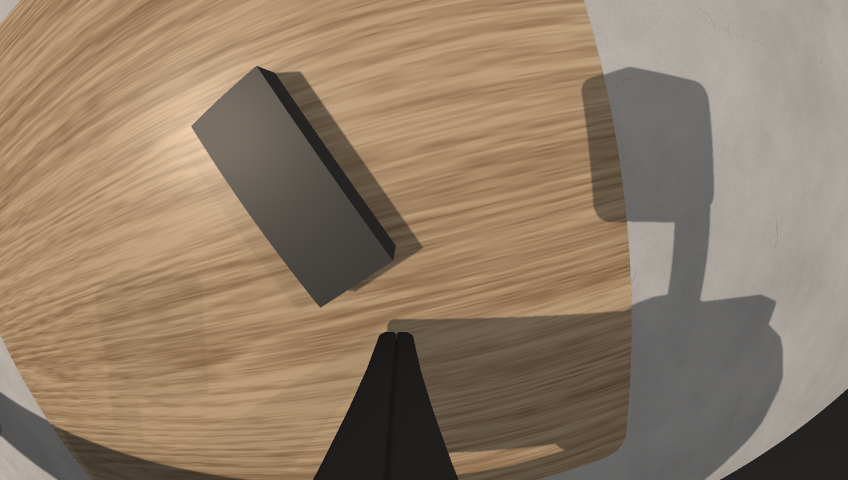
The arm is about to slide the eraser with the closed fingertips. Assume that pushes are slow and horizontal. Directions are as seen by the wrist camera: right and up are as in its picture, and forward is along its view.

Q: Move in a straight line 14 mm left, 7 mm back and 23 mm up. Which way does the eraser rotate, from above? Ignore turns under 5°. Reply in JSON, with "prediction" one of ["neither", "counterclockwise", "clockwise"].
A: {"prediction": "neither"}
